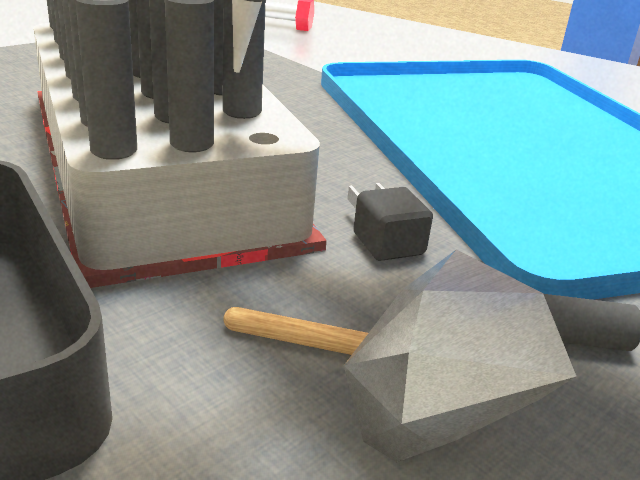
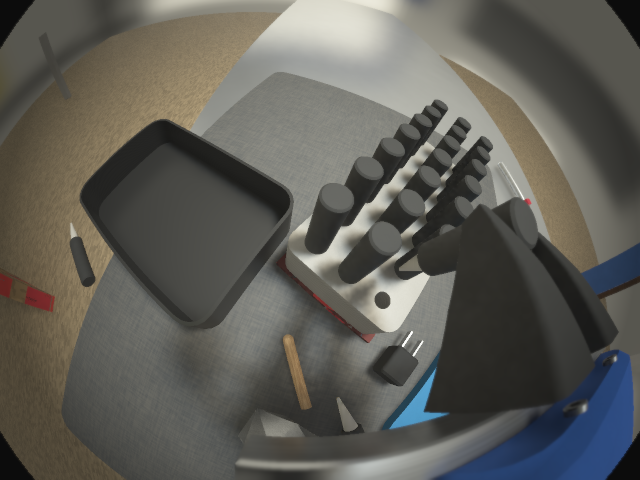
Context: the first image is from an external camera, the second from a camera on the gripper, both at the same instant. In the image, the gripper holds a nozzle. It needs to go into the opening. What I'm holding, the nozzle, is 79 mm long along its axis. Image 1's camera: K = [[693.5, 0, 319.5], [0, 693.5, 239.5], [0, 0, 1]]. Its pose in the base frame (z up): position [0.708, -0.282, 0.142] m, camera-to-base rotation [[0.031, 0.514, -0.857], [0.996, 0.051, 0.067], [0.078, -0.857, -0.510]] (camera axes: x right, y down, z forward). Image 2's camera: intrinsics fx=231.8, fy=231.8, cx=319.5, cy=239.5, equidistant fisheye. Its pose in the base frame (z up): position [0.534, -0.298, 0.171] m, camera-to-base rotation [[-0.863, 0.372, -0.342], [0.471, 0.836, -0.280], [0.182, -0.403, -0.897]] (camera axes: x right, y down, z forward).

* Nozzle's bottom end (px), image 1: (236, 71)
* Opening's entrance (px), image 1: (263, 138)
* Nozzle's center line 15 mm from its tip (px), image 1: (242, 30)
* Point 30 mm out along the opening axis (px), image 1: (267, 57)
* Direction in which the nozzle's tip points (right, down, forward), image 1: [-0.20, 0.80, 0.56]
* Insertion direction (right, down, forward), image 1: [-0.08, 0.86, 0.51]
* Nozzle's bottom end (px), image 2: (400, 269)
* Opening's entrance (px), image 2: (382, 300)
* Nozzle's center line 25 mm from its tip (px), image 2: (426, 260)
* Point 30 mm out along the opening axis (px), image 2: (407, 289)
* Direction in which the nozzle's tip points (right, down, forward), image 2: [-0.17, 0.27, 0.95]
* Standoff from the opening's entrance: 22 mm
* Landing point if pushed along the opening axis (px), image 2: (383, 279)
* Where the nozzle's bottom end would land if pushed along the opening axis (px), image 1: (235, 128)
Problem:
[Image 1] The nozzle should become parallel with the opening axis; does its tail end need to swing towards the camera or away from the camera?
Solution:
Away
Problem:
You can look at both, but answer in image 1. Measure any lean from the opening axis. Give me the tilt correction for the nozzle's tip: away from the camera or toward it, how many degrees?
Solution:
Toward the camera, 4.6°
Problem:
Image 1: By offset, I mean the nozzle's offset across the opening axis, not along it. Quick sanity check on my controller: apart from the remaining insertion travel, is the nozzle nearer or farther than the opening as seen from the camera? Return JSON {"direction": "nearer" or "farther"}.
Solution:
{"direction": "farther"}
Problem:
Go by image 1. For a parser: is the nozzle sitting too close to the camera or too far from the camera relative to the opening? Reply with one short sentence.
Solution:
It is too far from the camera.
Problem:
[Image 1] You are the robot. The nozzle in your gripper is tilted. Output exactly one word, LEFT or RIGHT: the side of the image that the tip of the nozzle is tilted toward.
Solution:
LEFT
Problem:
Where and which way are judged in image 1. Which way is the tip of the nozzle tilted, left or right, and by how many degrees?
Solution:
Left, 6.9 degrees
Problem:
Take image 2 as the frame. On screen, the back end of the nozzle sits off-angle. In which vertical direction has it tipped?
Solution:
Down
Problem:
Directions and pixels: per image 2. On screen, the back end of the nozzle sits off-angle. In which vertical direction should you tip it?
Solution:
Up
